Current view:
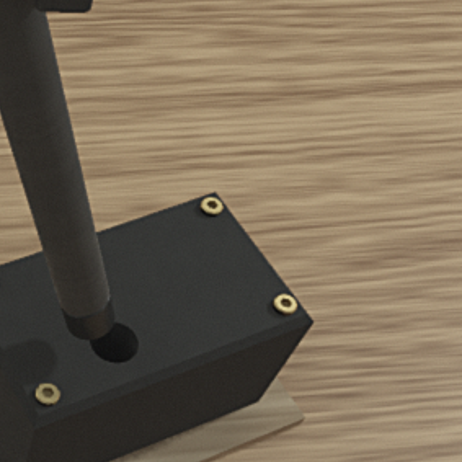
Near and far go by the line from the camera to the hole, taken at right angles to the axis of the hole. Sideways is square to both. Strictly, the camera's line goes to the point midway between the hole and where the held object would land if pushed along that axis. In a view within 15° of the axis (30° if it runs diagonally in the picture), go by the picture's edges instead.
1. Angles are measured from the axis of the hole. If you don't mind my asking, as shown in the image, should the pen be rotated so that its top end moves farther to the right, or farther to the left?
Its top end should move 17.2° farther to the right.
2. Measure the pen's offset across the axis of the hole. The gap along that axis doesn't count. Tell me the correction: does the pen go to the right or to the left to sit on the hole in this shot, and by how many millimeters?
To the right, 6 millimeters
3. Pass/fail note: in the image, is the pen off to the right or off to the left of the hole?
Off to the left
